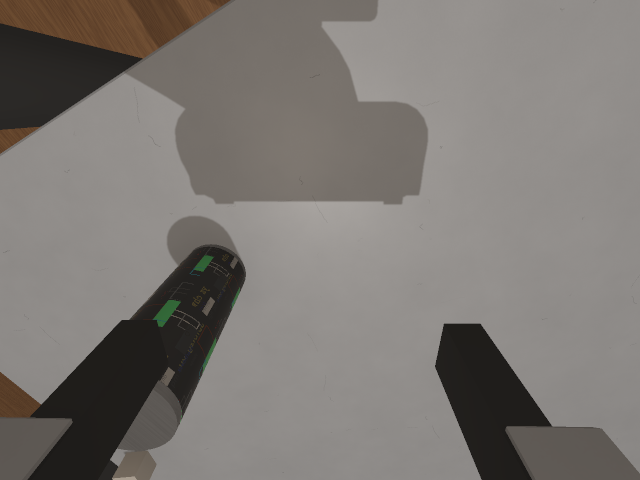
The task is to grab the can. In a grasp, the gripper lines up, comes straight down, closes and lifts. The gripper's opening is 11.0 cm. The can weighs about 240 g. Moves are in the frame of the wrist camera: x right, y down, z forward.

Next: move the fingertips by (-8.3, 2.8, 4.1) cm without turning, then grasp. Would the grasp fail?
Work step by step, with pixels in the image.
Open fingertips: (50, 367) and (253, 370)
Their height above the table: 11.0 cm
Way in: clear.
The fingers overlap it by 2.4 cm from their tips.
Width at the pads: 5.2 cm
Once gripped, the pads press on it head-on.
Weight: about 240 g
Center of mass: (182, 322), 0.4 cm horizontally from the middle of where it's gripped
The pads can hold that.
Answer: No.

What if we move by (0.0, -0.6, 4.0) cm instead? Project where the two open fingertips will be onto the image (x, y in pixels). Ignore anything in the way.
(203, 304) and (408, 306)

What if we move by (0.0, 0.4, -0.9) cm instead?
(152, 358) and (447, 362)
